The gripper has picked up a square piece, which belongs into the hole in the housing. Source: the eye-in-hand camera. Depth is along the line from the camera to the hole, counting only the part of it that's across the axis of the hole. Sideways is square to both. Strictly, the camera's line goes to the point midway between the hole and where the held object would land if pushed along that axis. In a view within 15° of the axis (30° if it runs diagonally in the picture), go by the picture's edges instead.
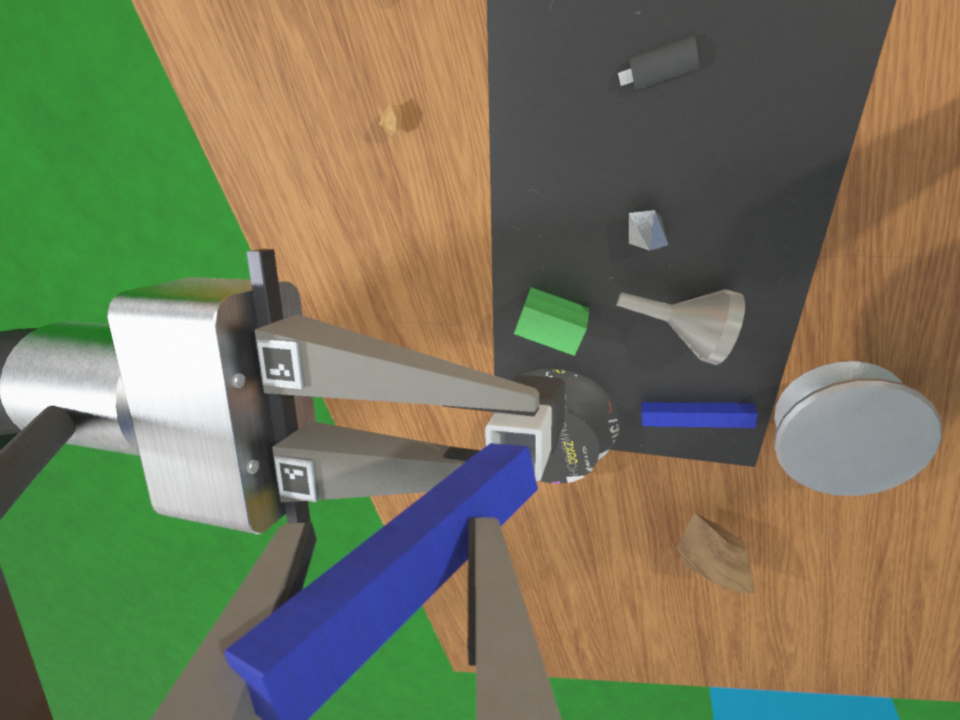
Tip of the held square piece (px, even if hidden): (514, 464)
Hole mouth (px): (513, 453)
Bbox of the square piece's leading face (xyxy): [492, 443, 537, 486]
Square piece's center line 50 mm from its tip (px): (395, 569)
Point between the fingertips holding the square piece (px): (391, 527)
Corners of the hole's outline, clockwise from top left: (491, 430), (535, 434), (535, 475), (491, 470)
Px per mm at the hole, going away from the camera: 2.7
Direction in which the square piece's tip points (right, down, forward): [0.58, -0.34, 0.74]
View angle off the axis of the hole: 30 degrees
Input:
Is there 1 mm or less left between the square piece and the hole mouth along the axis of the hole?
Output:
No
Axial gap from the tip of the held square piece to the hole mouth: 12 mm
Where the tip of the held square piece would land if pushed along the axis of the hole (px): (523, 446)
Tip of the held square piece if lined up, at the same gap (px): (504, 471)
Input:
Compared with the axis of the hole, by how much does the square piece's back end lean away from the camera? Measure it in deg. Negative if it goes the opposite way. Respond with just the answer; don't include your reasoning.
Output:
13
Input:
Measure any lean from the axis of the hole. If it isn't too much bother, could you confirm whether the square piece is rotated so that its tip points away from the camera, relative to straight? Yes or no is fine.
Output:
No
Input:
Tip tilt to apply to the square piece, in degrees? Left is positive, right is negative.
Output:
+17°
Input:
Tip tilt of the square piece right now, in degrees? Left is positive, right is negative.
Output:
-17°
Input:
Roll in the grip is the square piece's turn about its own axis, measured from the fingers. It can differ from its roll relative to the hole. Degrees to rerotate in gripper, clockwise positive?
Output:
+15°
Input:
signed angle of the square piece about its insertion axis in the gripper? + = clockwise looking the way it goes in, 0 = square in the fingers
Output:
-15°
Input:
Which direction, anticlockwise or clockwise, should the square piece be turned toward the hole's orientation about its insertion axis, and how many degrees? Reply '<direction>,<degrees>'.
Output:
clockwise,12
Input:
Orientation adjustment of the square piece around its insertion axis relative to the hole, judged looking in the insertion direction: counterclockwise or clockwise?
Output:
clockwise
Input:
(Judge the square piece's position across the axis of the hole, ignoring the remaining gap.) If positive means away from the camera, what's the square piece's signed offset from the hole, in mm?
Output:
-4 mm
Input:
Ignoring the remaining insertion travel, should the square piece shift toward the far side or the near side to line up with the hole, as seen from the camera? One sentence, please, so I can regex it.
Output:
It should shift toward the far side.
